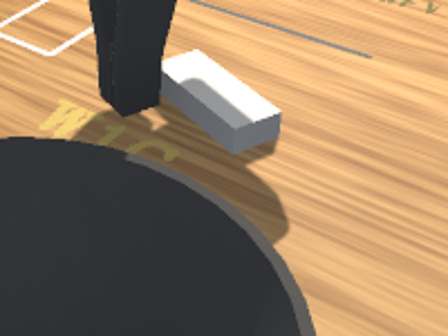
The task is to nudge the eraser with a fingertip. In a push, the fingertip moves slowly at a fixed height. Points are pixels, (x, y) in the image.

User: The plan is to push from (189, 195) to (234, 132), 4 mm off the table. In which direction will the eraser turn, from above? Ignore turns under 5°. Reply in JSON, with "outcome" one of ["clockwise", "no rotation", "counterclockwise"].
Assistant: {"outcome": "counterclockwise"}

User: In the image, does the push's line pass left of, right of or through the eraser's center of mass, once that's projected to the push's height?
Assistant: Right of it

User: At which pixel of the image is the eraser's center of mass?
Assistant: (214, 98)

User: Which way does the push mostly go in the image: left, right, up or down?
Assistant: up
